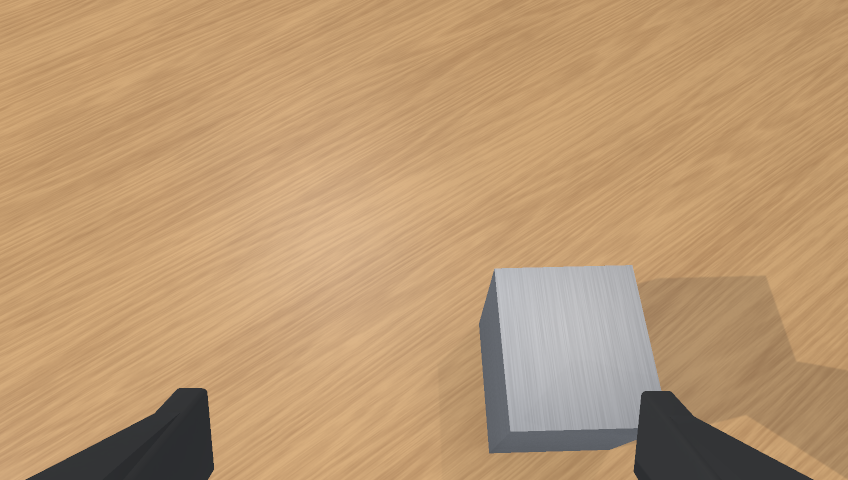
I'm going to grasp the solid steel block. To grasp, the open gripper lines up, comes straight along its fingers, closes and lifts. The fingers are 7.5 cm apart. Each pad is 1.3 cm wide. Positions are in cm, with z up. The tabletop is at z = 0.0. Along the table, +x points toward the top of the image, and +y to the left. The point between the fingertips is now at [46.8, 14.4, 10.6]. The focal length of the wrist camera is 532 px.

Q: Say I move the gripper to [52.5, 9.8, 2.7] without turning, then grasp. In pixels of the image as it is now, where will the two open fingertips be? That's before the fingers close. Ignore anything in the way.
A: [446, 295] and [657, 297]

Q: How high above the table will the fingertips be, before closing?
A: 2.7 cm

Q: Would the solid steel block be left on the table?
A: No.
